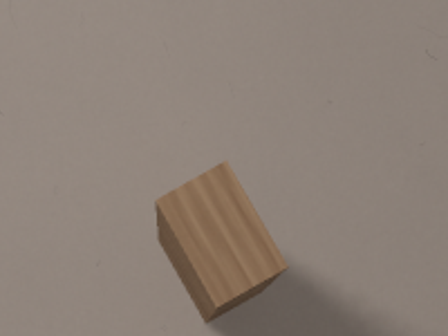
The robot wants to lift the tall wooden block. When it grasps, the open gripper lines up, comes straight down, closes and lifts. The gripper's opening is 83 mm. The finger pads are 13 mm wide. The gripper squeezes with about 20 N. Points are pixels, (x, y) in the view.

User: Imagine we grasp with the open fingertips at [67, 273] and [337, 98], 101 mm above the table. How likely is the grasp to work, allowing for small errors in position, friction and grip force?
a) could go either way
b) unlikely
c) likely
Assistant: b
